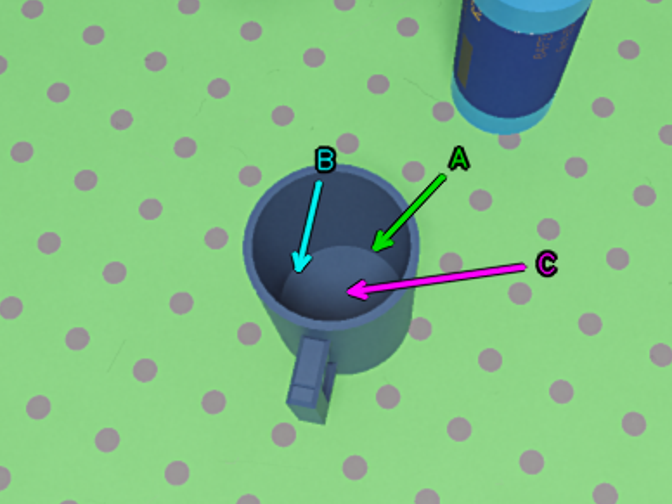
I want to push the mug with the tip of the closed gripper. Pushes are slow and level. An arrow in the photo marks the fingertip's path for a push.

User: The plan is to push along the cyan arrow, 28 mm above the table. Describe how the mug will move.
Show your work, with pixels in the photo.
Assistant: The push goes from (319, 183) to (298, 269).
In the photo, it goes mostly down.
The center of mass is at (336, 297).
The push's line passes left of the center of mass.
Pushing down, left of the center of mass, turns it counterclockwise.
Answer: It slides, and turns counterclockwise by about 40° (seen from above).
